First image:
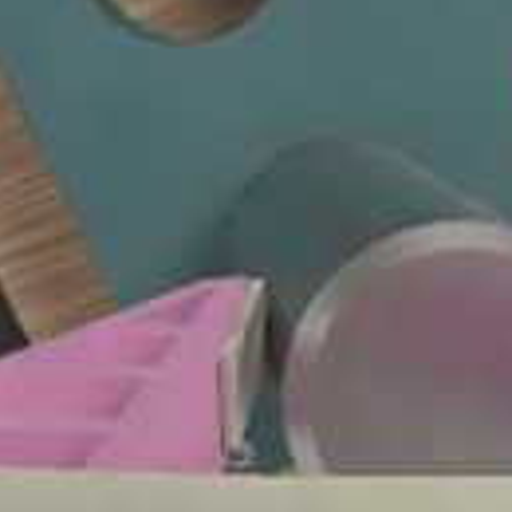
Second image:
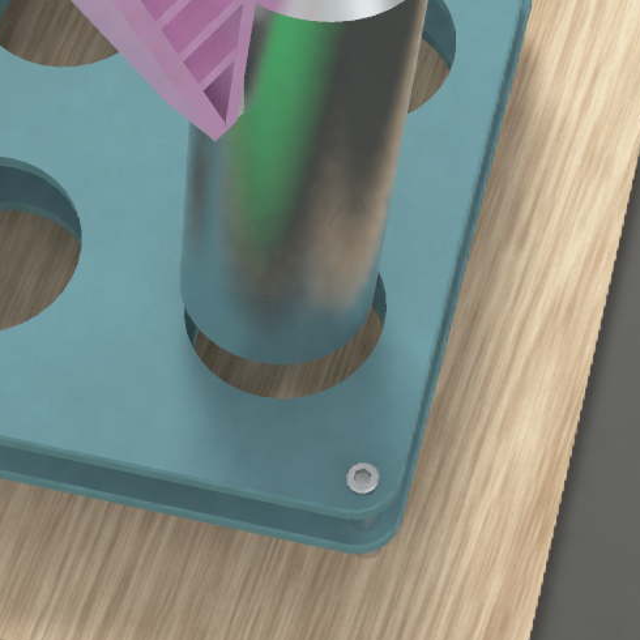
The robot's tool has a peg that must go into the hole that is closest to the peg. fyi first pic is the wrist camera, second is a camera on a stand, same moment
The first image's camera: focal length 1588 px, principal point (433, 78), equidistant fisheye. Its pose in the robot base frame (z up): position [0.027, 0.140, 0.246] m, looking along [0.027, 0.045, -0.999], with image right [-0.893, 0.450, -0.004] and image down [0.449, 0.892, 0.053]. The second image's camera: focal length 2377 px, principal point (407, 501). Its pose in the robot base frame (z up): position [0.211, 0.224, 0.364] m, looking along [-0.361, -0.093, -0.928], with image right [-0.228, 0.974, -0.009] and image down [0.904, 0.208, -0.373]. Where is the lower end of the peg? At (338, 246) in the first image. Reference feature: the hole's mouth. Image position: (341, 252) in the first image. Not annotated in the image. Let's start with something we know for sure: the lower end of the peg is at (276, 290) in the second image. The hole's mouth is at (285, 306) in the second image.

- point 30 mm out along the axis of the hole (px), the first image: (325, 293)
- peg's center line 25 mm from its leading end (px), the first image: (365, 280)
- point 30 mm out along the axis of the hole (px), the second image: (273, 212)
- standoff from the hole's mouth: 3.9 mm
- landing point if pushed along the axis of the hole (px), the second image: (277, 301)
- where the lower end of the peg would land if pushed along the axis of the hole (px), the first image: (340, 242)
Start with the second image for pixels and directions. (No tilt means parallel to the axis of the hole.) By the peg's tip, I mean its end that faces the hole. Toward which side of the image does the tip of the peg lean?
Left
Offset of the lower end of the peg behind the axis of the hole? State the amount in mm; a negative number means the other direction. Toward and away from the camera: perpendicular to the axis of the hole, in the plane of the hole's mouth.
+0.9
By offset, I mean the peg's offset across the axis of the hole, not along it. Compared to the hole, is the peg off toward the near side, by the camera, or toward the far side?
Toward the far side, 0.9 mm.
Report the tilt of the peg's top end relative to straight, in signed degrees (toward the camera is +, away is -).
-7°
